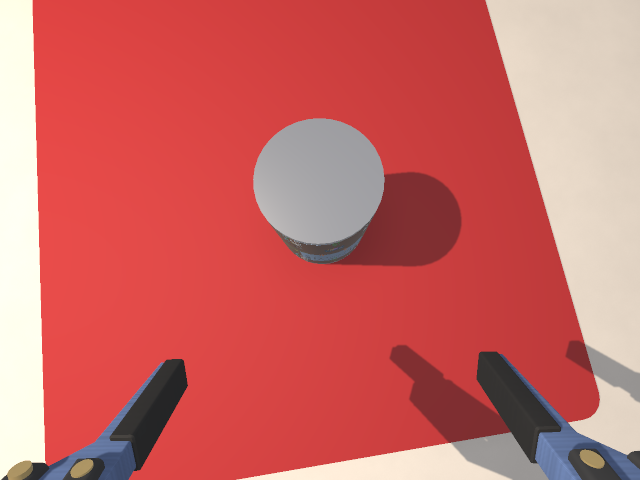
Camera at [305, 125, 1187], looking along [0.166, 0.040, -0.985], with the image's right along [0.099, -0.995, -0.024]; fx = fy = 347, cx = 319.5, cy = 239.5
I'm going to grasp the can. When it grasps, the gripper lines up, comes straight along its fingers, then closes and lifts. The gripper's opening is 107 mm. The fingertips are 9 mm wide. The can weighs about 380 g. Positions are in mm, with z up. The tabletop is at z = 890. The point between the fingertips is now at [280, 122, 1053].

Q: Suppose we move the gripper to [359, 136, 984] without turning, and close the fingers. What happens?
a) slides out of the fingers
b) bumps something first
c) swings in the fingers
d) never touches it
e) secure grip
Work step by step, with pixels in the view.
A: Open fingertips: [230, 209] and [407, 203]
Their height above the table: 94 mm
Way in: clear.
The fingers overlap it by 19 mm from their tips.
Width at the pads: 71 mm
Once gripped, the pads press on it about 10° from head-on.
Weight: about 380 g
Center of mass: [320, 205]
The pads can hold that.
Answer: e
